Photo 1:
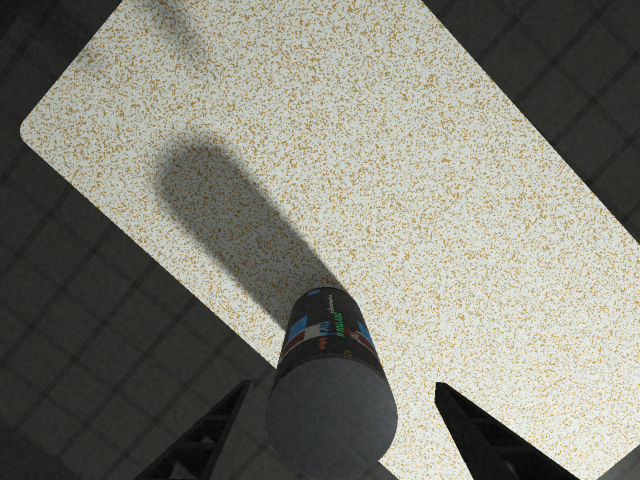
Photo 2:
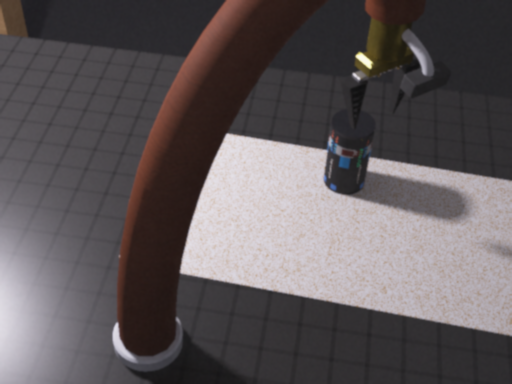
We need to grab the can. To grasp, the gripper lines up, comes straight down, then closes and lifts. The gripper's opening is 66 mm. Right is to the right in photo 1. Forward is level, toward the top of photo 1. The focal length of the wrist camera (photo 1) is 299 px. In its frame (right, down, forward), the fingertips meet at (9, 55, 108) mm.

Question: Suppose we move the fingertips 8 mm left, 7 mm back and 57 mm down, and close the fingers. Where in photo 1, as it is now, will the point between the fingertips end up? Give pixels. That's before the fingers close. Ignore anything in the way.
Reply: (321, 338)

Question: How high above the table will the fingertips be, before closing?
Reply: 102 mm

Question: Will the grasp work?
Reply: No.

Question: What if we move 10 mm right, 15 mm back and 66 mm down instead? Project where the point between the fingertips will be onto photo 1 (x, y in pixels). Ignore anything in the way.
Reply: (351, 345)

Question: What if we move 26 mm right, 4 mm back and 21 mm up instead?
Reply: (438, 447)

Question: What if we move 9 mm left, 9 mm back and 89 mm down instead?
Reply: (319, 319)

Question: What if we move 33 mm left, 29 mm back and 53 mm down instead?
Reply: (276, 379)

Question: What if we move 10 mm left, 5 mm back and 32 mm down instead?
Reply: (316, 359)

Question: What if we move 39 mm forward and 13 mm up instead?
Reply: (348, 297)

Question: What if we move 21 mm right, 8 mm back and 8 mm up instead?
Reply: (406, 429)

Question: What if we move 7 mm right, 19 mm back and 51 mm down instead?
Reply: (348, 364)
